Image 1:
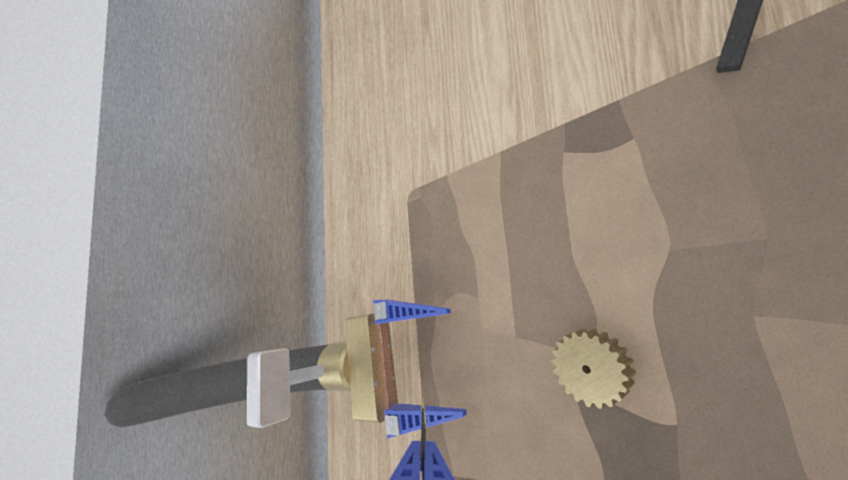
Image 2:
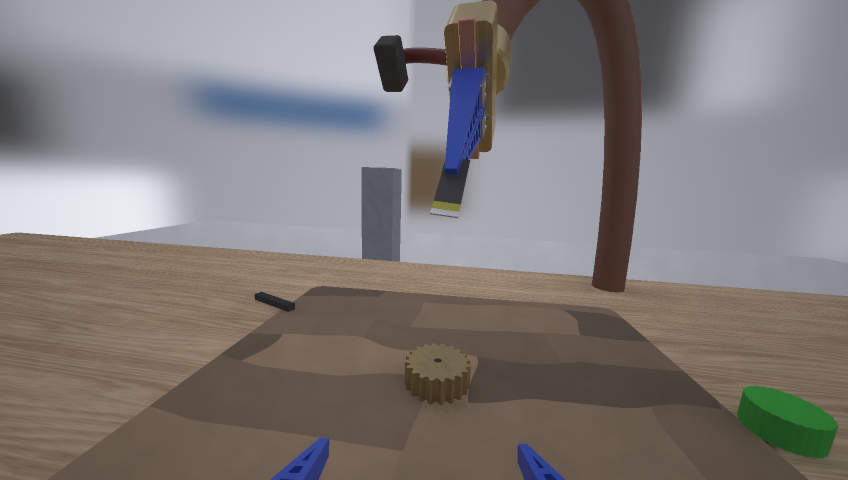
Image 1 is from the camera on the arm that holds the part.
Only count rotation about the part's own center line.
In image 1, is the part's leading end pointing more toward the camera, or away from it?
away
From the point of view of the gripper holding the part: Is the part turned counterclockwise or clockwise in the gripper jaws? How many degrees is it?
counterclockwise, 7°
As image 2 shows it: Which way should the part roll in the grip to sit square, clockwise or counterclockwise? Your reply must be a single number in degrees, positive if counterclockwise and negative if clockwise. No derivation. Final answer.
+7
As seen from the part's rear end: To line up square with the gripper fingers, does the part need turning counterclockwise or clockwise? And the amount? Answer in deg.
clockwise, 7°
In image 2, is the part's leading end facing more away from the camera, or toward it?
toward
